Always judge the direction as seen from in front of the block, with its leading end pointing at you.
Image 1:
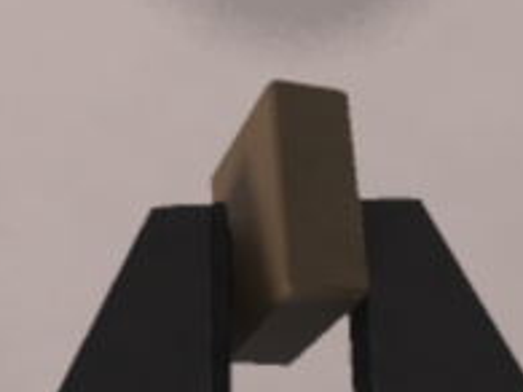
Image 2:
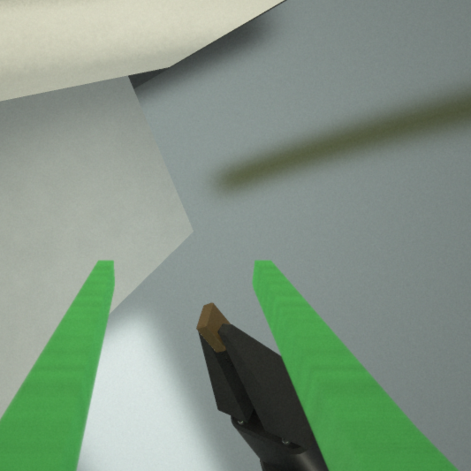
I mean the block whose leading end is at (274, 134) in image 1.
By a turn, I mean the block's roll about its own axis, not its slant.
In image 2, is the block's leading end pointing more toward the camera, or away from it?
Toward
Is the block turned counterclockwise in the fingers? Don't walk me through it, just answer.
Yes
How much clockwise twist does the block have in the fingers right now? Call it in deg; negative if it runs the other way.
-22
